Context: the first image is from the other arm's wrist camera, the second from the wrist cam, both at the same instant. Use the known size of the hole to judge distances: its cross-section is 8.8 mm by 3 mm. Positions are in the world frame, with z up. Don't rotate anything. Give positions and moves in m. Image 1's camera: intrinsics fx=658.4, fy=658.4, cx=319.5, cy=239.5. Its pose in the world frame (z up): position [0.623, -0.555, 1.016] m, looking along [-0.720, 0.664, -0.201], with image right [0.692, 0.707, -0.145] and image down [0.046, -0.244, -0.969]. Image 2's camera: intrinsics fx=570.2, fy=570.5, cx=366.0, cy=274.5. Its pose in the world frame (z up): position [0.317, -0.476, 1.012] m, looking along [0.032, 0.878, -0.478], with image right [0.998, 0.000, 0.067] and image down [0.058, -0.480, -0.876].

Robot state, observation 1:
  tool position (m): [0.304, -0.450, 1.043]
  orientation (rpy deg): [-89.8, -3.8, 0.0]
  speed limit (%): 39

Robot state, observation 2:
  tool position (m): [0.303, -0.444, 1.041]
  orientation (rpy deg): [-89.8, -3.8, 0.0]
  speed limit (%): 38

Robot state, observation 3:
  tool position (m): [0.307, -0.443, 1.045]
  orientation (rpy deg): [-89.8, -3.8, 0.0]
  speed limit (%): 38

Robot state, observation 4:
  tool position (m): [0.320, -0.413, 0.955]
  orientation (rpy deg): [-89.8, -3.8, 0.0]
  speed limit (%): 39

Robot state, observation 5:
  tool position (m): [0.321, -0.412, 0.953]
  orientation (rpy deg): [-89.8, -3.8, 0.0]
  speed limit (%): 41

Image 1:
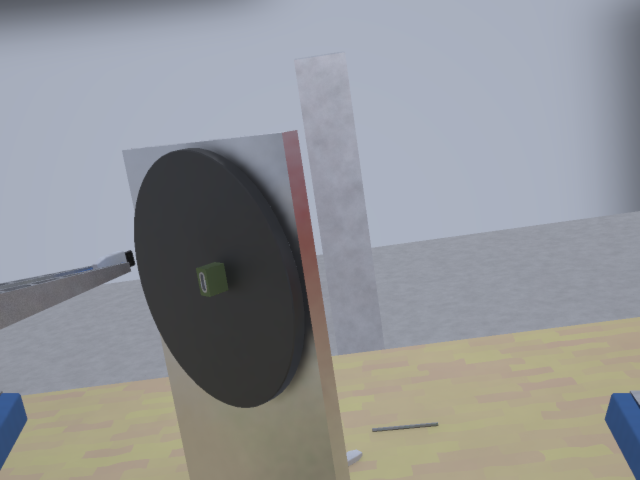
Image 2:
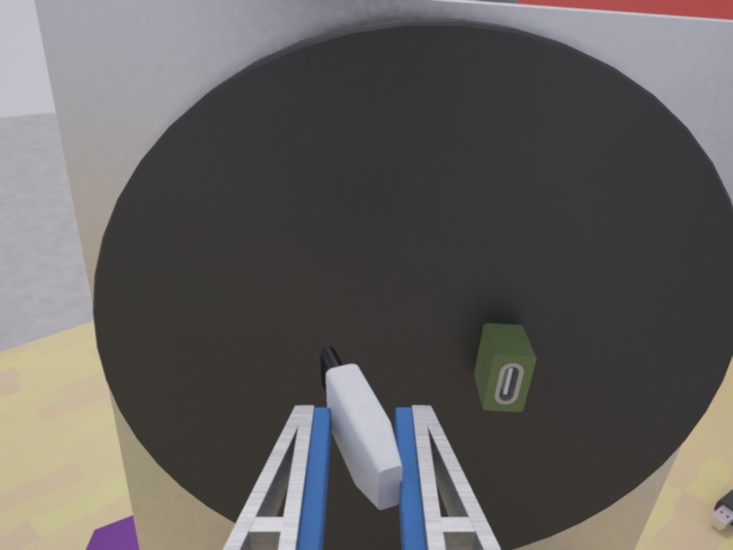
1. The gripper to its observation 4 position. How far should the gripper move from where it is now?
[-0.001, -0.001, 0.002]
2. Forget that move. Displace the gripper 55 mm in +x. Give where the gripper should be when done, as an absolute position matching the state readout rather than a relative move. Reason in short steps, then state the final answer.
Now at [0.321, -0.412, 0.953]
Move by [0.055, 0.000, 0.000]
x: 0.321 + 0.055 = 0.376
y: -0.412 + 0.000 = -0.412
z: 0.953 + 0.000 = 0.953
Answer: [0.376, -0.412, 0.953]
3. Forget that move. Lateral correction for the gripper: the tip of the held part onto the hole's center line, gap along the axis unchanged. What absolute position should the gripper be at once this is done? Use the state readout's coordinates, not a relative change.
[0.357, -0.412, 0.938]
